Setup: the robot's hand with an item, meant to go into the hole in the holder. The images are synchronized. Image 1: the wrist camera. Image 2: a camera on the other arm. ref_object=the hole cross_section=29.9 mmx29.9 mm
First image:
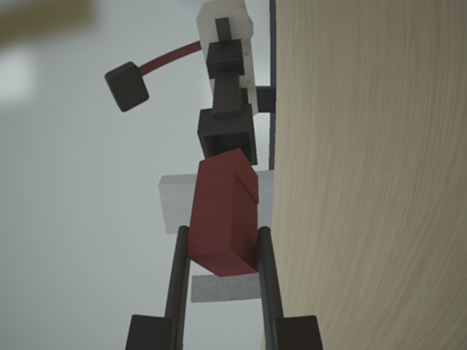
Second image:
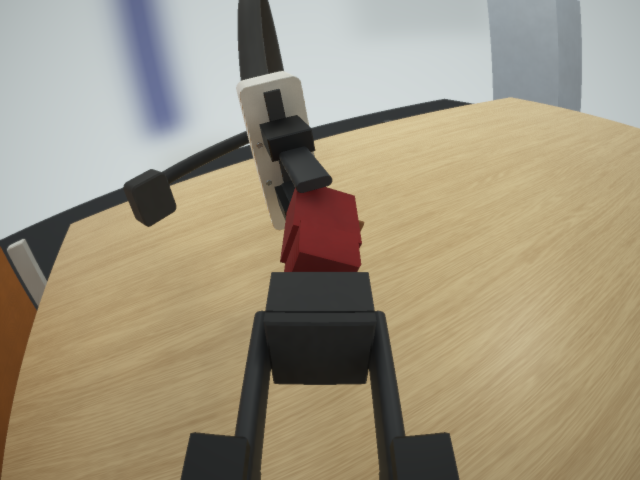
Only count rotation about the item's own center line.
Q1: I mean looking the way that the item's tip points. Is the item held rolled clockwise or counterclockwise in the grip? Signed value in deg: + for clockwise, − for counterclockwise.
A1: -28
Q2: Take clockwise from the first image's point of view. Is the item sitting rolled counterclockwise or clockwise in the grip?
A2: counterclockwise
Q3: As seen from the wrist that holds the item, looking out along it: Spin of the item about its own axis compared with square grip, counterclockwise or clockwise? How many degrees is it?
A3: counterclockwise, 28°
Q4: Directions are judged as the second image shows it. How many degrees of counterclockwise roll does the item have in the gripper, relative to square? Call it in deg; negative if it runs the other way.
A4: -28
